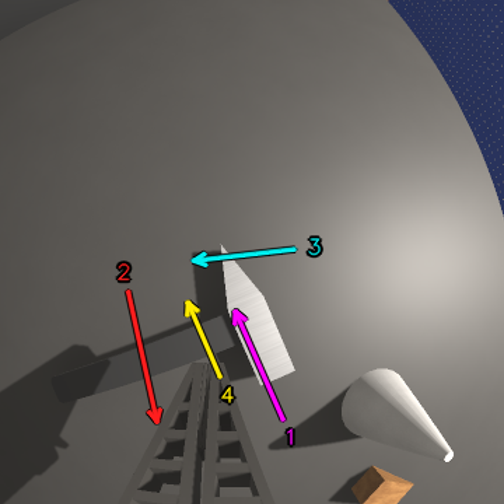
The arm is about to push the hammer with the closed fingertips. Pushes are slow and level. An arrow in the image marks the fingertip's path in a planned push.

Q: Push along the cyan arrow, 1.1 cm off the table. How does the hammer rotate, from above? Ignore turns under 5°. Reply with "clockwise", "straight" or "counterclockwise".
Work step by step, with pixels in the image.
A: The push goes from (294, 249) to (194, 260).
In the image, it goes mostly left.
The center of mass is at (242, 328).
The push's line passes above the center of mass.
Pushing left, above the center of mass, turns it counterclockwise.
Answer: counterclockwise
